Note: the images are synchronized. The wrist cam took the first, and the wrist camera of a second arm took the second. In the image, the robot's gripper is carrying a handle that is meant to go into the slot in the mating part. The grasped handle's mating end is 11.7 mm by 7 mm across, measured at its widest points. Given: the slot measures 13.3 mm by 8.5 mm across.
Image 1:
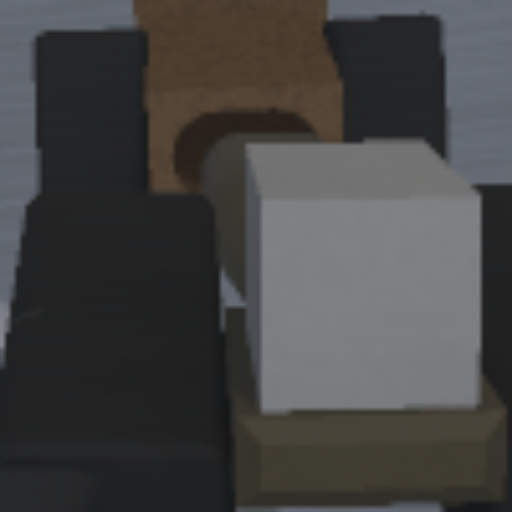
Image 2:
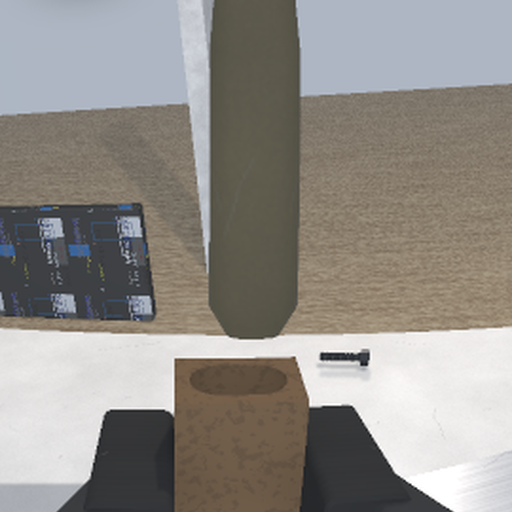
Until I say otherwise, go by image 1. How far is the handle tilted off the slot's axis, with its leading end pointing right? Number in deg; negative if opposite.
+0.4
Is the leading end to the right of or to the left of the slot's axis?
right
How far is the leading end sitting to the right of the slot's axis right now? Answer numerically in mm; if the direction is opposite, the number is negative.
+1.7
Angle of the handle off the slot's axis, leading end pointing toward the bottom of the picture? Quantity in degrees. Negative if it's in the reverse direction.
+7.9
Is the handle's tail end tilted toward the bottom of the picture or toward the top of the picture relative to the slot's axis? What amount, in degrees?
up, 7.9 deg
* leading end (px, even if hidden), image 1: (269, 167)
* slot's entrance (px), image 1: (246, 155)
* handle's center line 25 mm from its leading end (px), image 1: (283, 207)
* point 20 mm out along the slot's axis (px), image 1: (256, 217)
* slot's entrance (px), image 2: (238, 379)
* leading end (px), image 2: (252, 334)
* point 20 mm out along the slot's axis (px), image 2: (243, 241)
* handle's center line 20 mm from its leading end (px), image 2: (254, 185)
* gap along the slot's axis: 6.6 mm
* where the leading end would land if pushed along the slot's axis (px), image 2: (250, 377)
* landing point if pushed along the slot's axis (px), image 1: (265, 148)
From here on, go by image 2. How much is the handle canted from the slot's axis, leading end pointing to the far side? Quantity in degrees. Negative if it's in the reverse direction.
-7.8
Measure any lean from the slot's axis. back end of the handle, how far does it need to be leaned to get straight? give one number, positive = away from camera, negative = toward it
-7.8°
